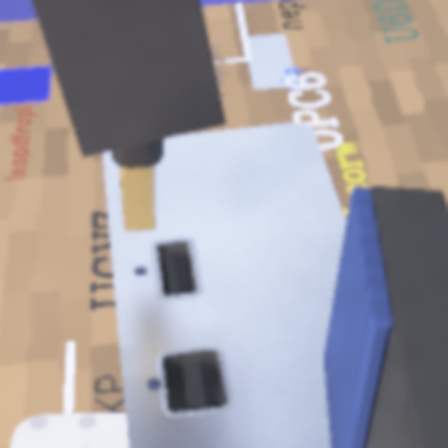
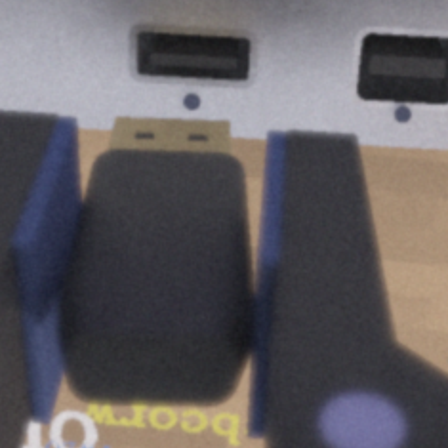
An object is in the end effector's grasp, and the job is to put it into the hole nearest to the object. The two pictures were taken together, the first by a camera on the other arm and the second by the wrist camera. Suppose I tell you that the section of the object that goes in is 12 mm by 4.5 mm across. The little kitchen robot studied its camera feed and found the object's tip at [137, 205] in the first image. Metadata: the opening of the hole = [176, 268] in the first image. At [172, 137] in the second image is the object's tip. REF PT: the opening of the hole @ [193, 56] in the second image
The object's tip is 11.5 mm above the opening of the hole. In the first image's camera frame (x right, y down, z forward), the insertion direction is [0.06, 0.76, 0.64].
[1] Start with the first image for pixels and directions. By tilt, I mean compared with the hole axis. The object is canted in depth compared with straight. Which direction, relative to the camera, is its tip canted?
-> Away from the camera
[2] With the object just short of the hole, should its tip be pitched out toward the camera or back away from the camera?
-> Out toward the camera
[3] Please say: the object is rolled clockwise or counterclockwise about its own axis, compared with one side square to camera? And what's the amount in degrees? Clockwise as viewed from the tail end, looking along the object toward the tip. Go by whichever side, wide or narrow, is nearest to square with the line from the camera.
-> 3 degrees counterclockwise
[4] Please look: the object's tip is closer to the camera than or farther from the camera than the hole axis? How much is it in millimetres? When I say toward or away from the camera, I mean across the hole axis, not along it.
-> 1.1 mm farther
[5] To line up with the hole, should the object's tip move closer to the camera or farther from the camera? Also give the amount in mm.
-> 1.1 mm closer
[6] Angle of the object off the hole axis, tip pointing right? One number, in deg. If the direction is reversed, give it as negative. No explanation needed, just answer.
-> -4
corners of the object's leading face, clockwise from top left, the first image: [119, 181], [149, 179], [156, 231], [124, 233]
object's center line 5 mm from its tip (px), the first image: [136, 178]
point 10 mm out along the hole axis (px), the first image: [171, 215]
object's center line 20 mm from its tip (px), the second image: [165, 218]
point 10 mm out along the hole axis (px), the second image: [186, 89]
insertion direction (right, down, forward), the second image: [0.01, -0.49, 0.87]
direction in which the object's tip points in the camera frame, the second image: [-0.05, -0.43, 0.90]
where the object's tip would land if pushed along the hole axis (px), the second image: [181, 96]
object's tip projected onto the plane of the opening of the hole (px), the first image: [144, 266]
